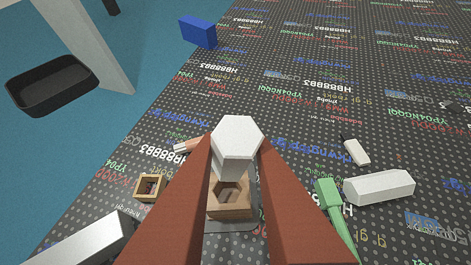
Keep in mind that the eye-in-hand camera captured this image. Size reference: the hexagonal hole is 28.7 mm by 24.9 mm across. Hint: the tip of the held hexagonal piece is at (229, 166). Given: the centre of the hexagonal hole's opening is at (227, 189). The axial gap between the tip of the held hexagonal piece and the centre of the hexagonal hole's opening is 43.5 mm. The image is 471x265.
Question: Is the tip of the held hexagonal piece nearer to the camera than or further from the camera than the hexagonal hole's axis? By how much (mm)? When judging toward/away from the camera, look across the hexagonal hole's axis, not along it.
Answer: Further, 2 mm
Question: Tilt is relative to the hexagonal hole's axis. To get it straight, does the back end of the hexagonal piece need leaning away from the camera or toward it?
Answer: Away from the camera
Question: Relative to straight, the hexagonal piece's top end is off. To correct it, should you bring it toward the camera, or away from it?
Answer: away
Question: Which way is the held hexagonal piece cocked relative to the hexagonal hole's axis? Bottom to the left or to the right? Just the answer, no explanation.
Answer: Left
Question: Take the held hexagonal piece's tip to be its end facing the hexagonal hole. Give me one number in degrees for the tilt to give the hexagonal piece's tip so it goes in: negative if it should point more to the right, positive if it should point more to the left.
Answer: -7°
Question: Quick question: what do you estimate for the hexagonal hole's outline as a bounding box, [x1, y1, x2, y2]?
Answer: [213, 176, 241, 203]
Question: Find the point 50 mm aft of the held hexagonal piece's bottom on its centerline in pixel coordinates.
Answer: (236, 141)
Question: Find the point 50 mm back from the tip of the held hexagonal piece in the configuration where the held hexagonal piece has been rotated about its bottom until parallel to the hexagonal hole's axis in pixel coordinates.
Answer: (222, 127)
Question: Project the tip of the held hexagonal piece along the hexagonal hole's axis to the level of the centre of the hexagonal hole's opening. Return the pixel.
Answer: (232, 186)
